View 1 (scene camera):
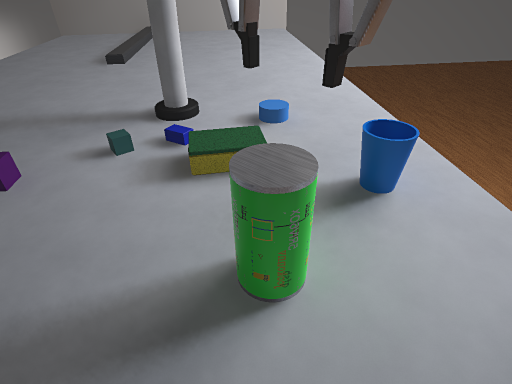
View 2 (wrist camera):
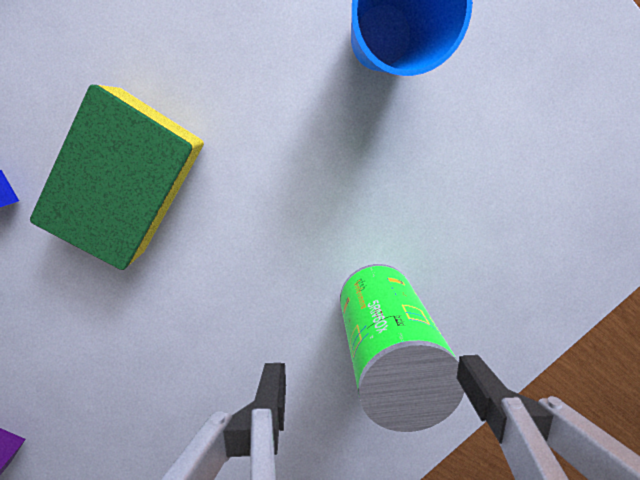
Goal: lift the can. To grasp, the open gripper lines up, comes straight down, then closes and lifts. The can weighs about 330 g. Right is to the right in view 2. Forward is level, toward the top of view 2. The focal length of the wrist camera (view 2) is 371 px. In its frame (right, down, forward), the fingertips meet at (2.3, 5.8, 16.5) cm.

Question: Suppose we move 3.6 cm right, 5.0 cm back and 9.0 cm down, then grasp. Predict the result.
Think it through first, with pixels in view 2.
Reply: Open fingertips: (343, 345) and (448, 341)
Their height above the table: 7.9 cm
Way in: clear.
The fingers overlap it by 4.3 cm from their tips.
Width at the pads: 6.5 cm
Once gripped, the pads press on it head-on.
Weight: about 330 g
Center of mass: (390, 334), 0.4 cm horizontally from the middle of where it's gripped
The pads can hold that.
Answer: It's held firmly, and lifts cleanly.

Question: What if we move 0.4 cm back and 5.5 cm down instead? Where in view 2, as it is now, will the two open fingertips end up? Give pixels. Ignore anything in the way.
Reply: (289, 316) and (419, 311)

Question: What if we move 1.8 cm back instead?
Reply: (286, 405) and (452, 398)

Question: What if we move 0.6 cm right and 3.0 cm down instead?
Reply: (299, 334) and (446, 329)

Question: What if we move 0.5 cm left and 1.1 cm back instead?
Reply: (274, 395) and (443, 387)
